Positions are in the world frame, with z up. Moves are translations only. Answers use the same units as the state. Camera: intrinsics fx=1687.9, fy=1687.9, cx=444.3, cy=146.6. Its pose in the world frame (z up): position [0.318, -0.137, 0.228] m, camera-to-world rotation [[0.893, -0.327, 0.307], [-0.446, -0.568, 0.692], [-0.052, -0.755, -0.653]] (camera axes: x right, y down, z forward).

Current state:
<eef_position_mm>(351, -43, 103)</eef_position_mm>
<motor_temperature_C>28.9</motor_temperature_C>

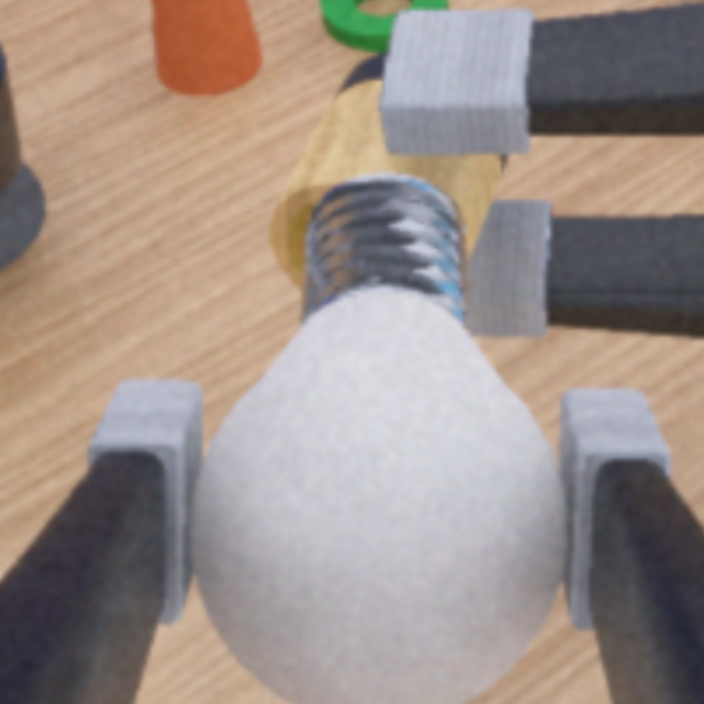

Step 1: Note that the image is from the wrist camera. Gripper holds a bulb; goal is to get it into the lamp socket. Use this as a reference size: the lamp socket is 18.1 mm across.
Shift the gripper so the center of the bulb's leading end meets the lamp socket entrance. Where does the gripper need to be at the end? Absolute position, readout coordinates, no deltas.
(350, -37, 94)
